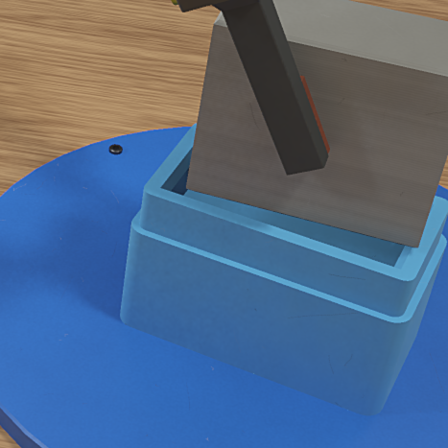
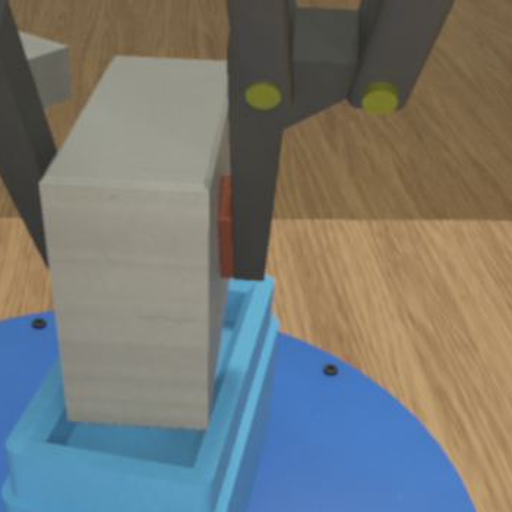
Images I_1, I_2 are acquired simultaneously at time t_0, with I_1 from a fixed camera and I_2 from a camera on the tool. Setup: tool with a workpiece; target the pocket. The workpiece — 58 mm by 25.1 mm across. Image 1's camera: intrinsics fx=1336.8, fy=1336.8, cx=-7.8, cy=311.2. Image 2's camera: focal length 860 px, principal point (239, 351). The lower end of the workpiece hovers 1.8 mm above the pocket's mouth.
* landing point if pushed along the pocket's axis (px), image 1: (307, 199)
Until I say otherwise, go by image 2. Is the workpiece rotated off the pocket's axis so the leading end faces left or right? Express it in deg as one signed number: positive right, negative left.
1.4
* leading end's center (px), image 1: (308, 193)
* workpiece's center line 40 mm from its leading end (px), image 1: (342, 54)
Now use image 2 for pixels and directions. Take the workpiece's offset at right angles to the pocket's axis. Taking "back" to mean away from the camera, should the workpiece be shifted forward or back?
forward
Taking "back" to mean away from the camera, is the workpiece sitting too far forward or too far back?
too far back
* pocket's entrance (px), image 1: (296, 196)
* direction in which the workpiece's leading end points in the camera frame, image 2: [-0.03, 0.81, 0.59]
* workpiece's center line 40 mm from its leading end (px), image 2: (154, 152)
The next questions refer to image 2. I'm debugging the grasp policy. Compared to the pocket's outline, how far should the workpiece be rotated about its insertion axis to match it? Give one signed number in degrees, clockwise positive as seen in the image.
7.2°
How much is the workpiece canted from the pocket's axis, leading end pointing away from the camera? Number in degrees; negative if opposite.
-0.5
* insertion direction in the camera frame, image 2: [-0.05, 0.80, 0.60]
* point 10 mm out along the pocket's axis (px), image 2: (157, 309)
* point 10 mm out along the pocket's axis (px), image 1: (304, 164)
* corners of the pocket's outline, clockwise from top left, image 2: (138, 268), (246, 285), (184, 458), (44, 434)
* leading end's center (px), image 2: (160, 335)
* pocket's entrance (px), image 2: (158, 350)
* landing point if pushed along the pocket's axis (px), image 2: (160, 342)
